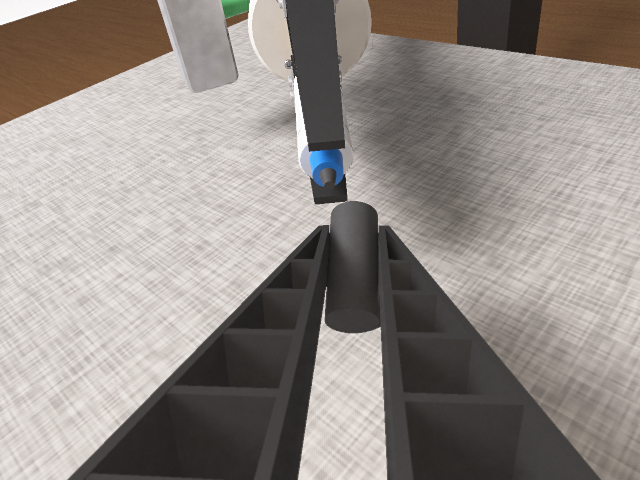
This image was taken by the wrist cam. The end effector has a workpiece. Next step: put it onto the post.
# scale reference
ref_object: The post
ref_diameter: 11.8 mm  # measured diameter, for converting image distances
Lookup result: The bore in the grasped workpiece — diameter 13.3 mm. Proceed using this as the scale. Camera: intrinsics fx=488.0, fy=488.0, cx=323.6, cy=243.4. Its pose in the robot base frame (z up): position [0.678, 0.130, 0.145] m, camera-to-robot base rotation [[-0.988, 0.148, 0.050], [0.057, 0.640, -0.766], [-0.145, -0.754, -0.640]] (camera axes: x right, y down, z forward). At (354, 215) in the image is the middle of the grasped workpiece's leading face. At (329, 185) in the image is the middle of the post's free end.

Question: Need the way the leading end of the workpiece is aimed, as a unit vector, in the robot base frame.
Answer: [-0.15, -0.96, 0.23]

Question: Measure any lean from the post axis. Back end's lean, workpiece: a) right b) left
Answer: b

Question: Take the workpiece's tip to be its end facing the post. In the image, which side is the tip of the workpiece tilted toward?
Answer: Right

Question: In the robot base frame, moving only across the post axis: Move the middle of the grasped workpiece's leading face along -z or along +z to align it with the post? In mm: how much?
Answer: +z, 4 mm

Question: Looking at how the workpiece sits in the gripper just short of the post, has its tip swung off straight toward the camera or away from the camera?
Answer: Its tip has swung 9° toward the camera.

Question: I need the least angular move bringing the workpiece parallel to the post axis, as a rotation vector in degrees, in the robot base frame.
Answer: [8, 1, 8]

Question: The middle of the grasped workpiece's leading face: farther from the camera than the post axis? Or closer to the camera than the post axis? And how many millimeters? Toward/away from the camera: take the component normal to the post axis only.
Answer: farther, 5 mm
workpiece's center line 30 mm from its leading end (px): (352, 297)
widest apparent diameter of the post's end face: 11 px
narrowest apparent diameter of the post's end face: 8 px
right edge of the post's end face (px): (334, 184)
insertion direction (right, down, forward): [-0.07, -0.71, 0.71]
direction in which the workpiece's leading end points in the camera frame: [0.05, -0.81, 0.58]
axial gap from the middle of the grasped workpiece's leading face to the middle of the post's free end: 12 mm
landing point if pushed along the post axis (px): (350, 193)
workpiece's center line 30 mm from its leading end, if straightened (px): (366, 287)
